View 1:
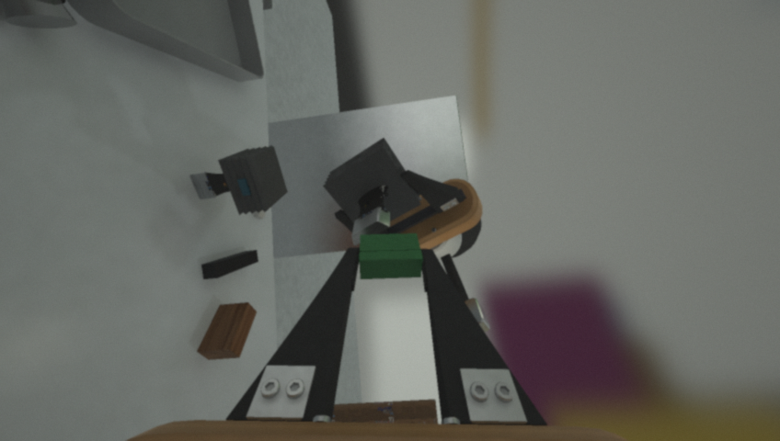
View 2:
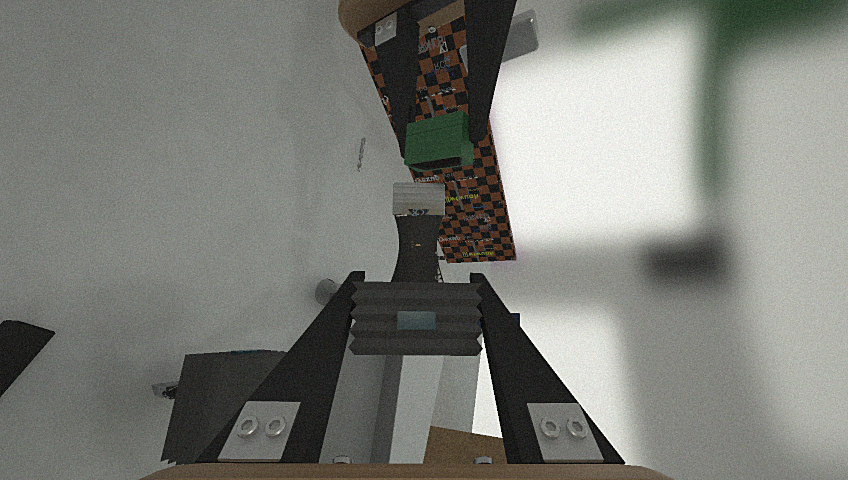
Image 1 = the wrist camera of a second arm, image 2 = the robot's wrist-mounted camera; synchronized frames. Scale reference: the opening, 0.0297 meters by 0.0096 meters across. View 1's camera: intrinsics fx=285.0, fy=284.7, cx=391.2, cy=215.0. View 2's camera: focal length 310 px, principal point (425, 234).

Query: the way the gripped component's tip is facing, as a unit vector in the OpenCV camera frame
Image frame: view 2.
[0.01, -0.99, 0.17]

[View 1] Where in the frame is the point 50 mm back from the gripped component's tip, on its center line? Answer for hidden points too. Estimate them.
(372, 197)

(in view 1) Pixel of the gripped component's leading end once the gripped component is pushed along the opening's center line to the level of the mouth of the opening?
(368, 241)

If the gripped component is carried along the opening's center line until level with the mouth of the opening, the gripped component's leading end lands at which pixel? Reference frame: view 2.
(420, 168)

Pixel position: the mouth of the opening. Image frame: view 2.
(437, 164)

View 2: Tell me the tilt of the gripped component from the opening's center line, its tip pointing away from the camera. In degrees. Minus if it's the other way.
2

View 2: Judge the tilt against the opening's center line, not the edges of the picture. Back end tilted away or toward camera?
toward

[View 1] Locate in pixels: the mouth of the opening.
(388, 243)

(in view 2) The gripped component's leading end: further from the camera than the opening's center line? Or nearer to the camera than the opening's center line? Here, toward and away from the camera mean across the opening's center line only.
Further

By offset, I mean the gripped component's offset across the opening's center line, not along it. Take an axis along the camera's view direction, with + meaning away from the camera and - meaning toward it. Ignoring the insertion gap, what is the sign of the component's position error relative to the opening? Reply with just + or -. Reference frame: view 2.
+

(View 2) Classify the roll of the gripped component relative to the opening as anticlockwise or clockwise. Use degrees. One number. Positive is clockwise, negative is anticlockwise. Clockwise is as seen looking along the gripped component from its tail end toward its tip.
33

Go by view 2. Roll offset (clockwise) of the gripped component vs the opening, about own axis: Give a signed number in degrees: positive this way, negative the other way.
33

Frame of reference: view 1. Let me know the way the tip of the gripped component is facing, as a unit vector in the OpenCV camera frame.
[0.00, 0.50, -0.86]

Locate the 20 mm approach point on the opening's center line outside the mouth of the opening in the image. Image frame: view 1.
(386, 226)

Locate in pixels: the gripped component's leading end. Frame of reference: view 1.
(368, 232)

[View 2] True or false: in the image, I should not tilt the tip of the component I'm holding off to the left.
True

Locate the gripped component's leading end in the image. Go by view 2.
(419, 185)

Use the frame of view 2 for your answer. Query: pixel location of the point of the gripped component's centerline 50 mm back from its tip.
(417, 274)
